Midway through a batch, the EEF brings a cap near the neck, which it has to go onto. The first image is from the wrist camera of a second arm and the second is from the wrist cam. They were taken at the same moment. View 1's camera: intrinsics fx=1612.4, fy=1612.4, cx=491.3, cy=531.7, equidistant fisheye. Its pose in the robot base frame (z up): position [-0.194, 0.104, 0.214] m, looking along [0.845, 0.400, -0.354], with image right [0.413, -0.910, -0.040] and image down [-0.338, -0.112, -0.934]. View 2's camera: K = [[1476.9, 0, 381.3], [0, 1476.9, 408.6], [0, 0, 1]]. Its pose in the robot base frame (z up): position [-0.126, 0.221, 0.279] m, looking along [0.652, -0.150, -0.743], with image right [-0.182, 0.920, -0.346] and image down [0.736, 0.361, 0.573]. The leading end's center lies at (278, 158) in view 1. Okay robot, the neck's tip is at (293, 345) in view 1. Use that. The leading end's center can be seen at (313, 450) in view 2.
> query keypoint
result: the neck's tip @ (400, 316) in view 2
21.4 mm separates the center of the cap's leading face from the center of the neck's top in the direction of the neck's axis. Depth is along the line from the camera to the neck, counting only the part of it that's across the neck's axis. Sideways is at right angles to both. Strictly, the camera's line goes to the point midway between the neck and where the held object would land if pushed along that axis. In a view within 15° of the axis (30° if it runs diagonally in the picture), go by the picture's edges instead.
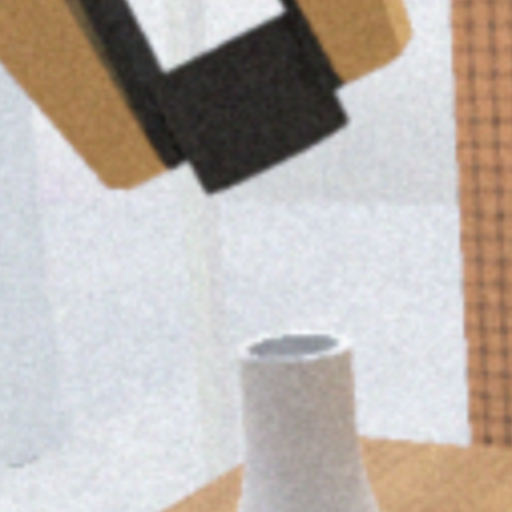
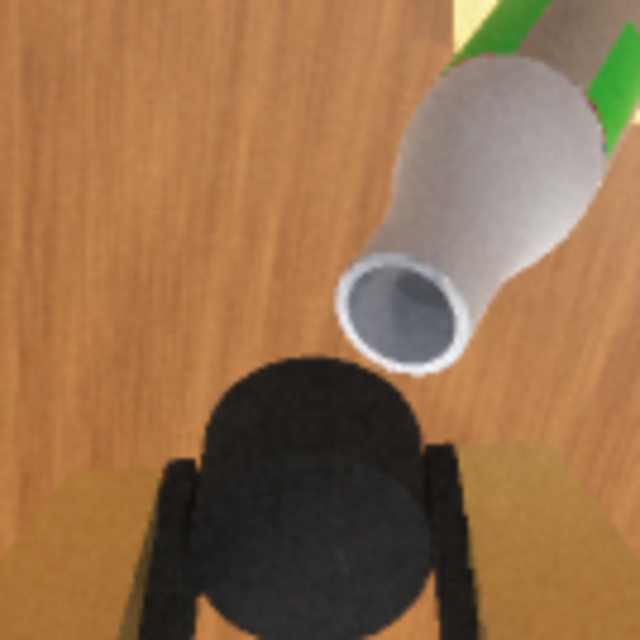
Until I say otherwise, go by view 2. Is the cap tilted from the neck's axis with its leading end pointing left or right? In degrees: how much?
Left, 17°
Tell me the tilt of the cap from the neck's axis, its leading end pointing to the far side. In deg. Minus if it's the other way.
+16
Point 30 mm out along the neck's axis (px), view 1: (275, 80)
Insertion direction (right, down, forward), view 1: [0.04, 0.93, 0.35]
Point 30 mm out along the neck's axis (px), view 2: (271, 519)
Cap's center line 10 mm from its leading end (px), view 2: (312, 521)
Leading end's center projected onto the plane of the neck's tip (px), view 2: (401, 312)
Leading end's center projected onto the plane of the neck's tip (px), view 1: (291, 346)
